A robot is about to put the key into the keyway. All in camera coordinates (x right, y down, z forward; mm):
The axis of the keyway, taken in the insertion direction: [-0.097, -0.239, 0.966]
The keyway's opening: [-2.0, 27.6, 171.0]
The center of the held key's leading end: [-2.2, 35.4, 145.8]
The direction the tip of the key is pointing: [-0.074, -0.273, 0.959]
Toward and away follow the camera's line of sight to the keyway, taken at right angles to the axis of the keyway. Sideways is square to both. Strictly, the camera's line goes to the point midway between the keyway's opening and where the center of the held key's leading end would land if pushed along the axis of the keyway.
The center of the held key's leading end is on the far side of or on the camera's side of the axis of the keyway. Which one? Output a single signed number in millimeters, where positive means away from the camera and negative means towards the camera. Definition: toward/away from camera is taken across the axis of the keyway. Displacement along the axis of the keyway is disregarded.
+1.0
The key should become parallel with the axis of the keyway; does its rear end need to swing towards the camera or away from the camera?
towards
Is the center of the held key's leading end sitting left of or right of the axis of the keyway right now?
left
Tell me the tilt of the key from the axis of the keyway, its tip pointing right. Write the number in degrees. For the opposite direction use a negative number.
+2
